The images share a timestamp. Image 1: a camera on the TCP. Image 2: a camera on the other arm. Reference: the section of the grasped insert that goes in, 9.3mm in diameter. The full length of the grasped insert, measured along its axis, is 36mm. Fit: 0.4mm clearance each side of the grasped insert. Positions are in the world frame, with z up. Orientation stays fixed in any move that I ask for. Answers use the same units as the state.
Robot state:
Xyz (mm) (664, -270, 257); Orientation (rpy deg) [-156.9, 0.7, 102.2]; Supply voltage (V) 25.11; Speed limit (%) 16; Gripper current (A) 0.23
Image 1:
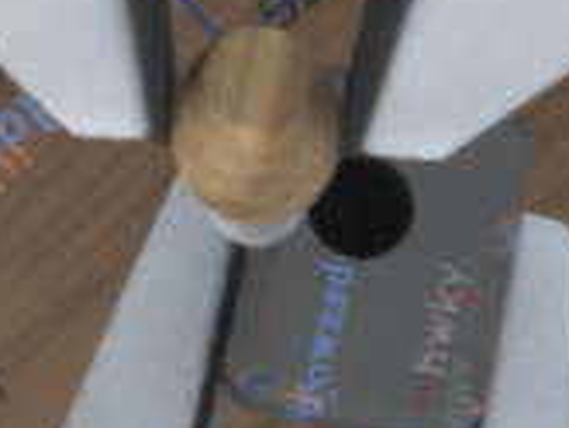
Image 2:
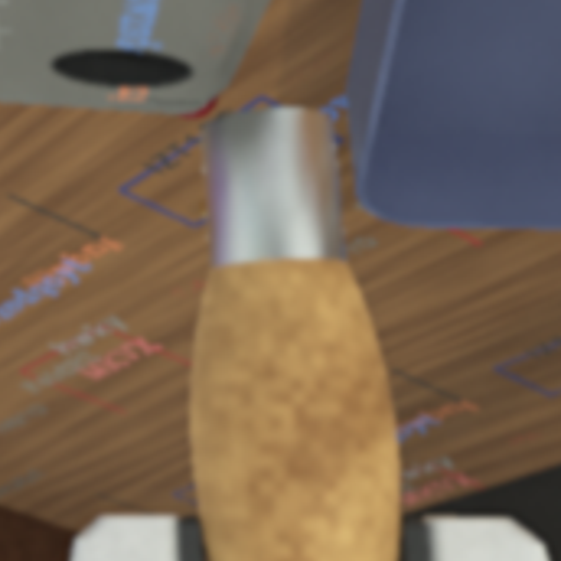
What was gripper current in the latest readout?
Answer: 0.23 A
